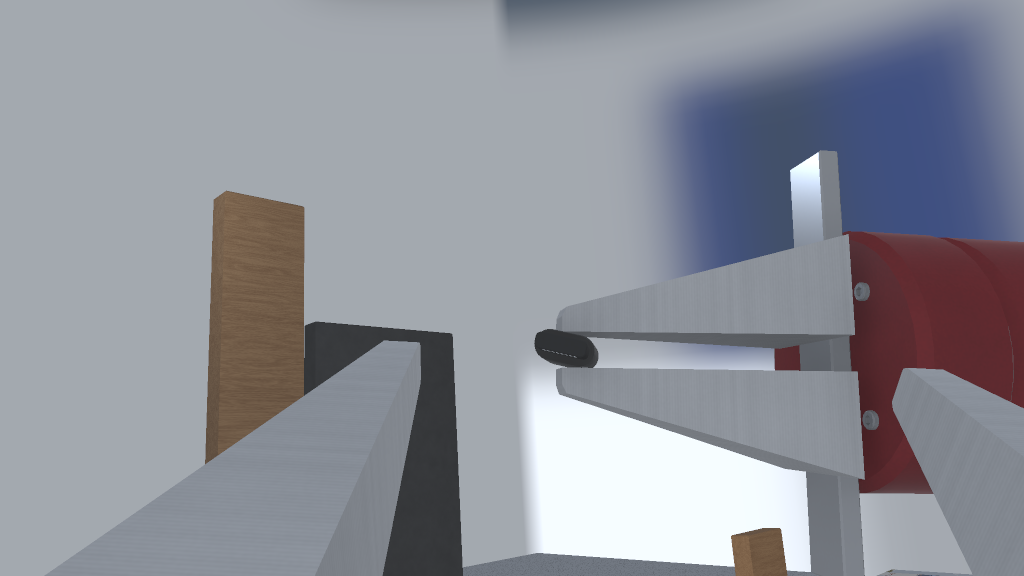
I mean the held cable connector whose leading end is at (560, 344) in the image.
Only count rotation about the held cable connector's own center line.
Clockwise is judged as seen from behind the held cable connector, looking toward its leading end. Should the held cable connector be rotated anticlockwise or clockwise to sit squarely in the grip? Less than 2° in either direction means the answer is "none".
Clockwise

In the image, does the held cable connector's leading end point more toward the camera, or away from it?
Toward
